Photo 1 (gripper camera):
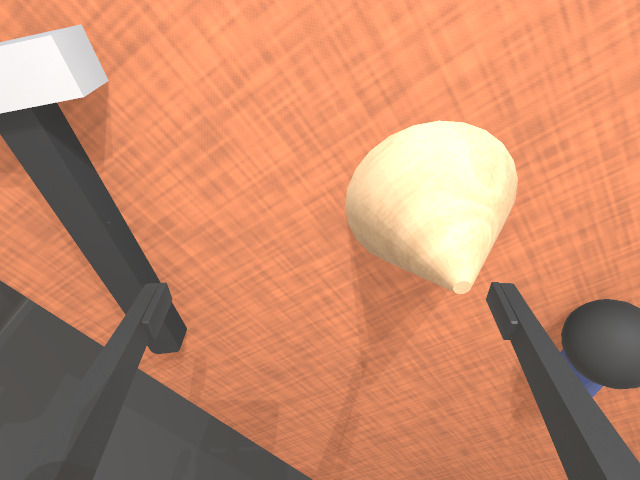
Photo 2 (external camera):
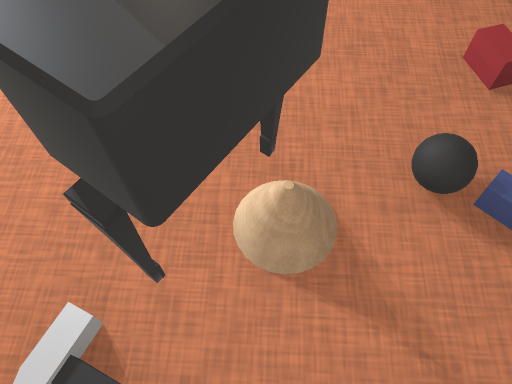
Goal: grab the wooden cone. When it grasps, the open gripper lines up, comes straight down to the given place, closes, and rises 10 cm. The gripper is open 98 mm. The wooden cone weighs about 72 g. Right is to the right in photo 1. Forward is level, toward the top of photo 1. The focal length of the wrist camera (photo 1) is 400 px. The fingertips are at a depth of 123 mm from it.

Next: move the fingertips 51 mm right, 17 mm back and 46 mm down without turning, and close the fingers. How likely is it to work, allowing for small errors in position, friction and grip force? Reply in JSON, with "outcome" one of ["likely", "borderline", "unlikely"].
{"outcome": "borderline"}

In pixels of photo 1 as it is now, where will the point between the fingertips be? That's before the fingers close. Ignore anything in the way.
(448, 243)

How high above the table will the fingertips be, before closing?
36 mm
